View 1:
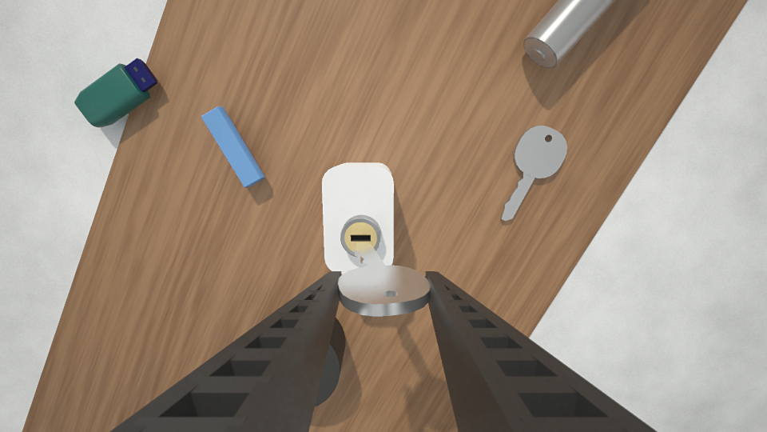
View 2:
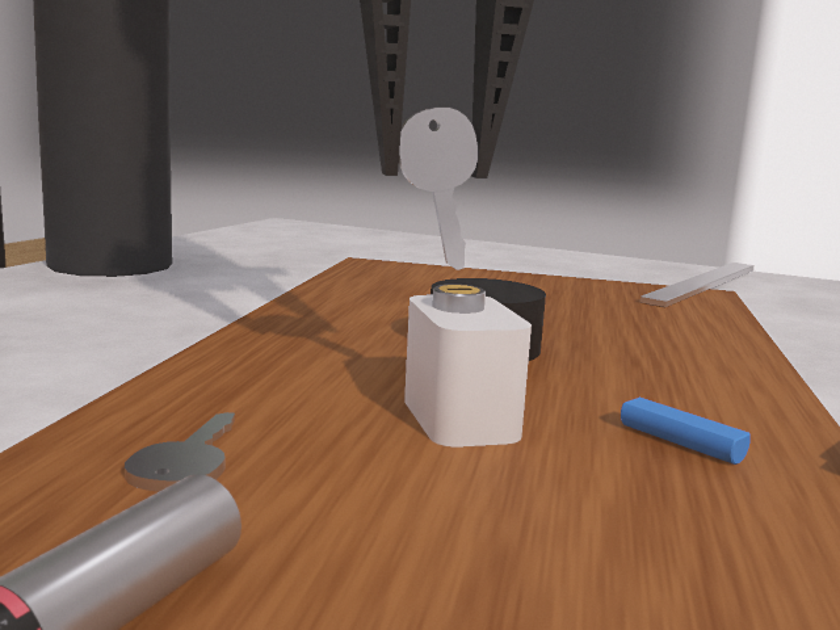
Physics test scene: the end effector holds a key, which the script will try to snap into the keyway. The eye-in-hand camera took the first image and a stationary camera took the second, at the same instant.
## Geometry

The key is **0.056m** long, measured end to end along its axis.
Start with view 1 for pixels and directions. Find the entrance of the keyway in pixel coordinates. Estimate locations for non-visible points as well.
(360, 238)

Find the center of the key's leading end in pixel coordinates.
(359, 245)

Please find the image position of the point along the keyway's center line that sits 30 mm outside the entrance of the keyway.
(355, 259)

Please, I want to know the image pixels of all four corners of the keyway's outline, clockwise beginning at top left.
(350, 234), (370, 234), (370, 241), (350, 241)

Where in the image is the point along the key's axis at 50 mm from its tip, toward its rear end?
(389, 298)

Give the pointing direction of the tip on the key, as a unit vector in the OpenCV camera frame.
[-0.24, -0.22, 0.94]

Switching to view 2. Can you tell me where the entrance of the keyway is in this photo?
(459, 289)

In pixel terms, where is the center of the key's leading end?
(459, 268)

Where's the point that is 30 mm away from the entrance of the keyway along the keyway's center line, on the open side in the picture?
(464, 205)

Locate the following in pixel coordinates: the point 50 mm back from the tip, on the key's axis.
(433, 127)

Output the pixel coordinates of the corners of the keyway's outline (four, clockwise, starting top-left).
(445, 288), (470, 288), (473, 290), (448, 290)

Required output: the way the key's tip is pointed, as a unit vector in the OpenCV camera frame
[0.19, 0.94, 0.27]

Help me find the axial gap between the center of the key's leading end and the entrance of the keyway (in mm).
7.3 mm

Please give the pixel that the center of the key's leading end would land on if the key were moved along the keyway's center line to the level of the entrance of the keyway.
(458, 288)

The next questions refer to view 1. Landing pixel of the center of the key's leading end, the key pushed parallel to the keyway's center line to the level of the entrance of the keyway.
(360, 240)

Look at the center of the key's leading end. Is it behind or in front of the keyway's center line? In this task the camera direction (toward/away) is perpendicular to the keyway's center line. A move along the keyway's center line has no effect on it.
Behind

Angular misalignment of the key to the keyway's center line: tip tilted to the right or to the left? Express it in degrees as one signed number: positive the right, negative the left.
-14

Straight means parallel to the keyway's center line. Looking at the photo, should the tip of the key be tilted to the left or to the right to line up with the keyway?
To the right.

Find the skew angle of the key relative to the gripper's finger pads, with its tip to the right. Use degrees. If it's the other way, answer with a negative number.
-14

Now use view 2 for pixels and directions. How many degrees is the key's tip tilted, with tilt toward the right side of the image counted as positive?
14°

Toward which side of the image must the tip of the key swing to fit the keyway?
Left

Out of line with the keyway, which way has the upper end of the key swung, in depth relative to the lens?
Toward the lens

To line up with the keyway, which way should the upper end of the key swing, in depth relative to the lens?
Away from the lens
